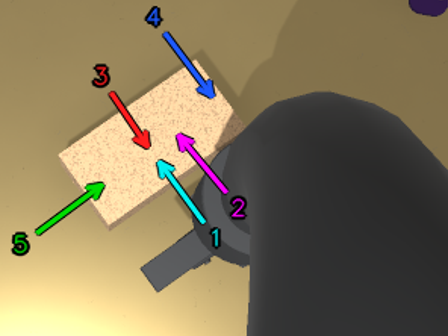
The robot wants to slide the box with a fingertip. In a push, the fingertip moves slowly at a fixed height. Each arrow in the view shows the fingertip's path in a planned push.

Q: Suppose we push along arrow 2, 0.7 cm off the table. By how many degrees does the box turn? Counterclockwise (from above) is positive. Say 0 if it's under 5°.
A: 17
